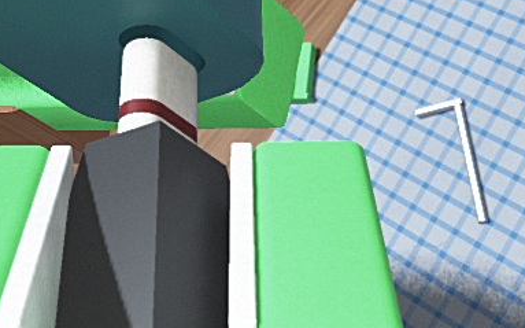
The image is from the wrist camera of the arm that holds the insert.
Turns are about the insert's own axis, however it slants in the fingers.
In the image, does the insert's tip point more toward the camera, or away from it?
Away
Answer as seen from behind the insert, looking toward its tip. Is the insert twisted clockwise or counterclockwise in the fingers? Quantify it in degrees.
31° counterclockwise
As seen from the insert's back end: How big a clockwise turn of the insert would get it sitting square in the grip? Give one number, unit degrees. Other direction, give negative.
31
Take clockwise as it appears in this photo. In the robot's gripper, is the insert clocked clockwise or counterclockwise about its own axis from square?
Counterclockwise
